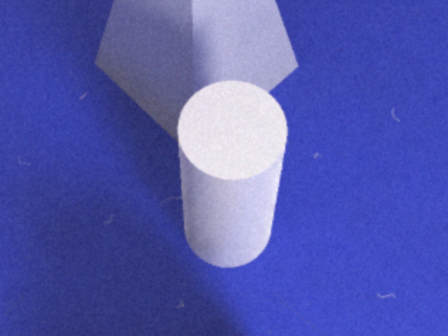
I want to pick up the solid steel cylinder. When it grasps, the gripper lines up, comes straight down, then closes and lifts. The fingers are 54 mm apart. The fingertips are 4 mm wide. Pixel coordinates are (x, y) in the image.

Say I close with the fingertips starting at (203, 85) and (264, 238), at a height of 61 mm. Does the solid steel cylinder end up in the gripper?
Yes.
